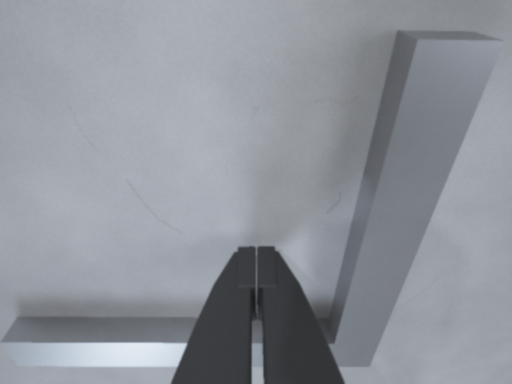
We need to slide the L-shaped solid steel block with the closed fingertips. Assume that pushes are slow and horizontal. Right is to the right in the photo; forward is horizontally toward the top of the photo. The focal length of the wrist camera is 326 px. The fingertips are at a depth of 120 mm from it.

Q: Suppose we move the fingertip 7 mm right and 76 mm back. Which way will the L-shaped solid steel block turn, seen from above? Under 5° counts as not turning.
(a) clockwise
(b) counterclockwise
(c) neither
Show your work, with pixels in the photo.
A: The push goes from (256, 263) to (269, 368).
In the photo, it goes mostly down.
The center of mass is at (262, 301).
The push's line passes through the center of mass.
Pushing down, through the center of mass, slides it with almost no turn.
Answer: c
